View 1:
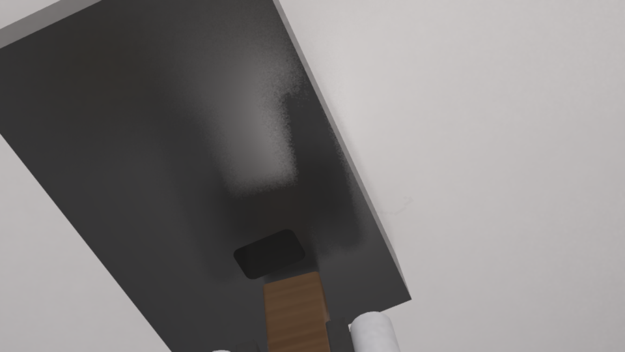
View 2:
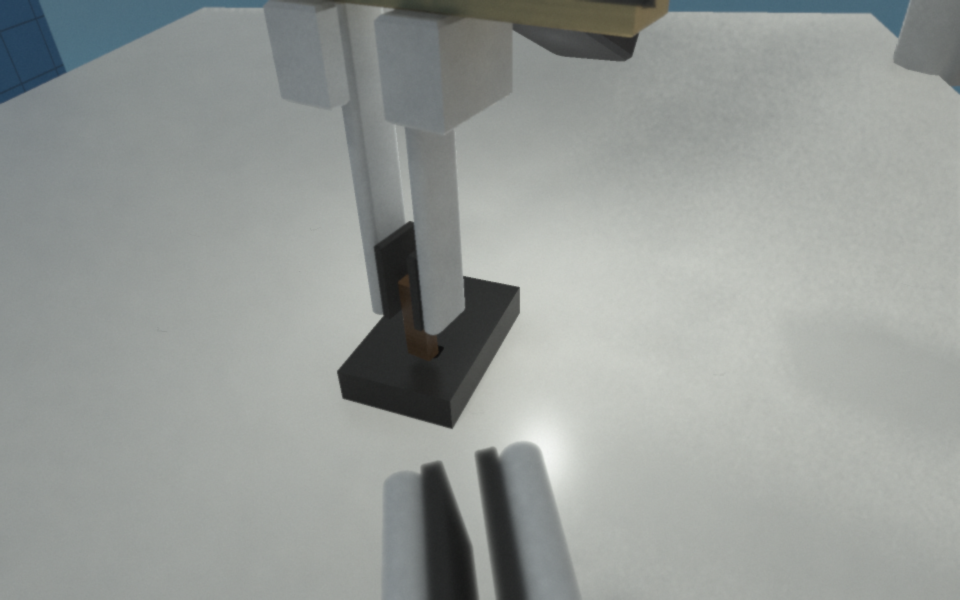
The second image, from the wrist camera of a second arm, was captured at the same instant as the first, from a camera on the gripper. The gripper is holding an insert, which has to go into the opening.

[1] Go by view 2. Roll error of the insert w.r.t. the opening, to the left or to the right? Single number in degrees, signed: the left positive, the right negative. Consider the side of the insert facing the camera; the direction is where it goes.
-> 10.0
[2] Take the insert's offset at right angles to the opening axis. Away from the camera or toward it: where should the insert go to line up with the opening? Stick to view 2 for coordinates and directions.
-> Away from it
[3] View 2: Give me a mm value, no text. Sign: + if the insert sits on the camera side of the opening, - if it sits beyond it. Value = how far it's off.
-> 5
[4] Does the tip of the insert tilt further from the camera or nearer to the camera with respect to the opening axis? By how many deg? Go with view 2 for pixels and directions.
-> 1.0° further
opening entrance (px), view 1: [269, 254]
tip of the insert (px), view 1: [294, 290]
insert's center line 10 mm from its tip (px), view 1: [301, 345]
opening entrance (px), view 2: [427, 349]
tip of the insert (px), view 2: [423, 352]
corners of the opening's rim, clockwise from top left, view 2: [418, 340], [445, 346], [437, 359], [409, 352]
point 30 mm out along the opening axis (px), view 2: [418, 264]
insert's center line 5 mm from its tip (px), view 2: [421, 338]
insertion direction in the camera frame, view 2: [0.03, 0.81, 0.59]
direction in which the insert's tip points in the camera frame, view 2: [0.05, 0.80, 0.60]
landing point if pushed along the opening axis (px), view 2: [424, 360]
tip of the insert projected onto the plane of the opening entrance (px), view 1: [292, 275]
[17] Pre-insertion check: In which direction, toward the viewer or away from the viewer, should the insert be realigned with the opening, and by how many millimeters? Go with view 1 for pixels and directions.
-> Toward the viewer, 4 mm
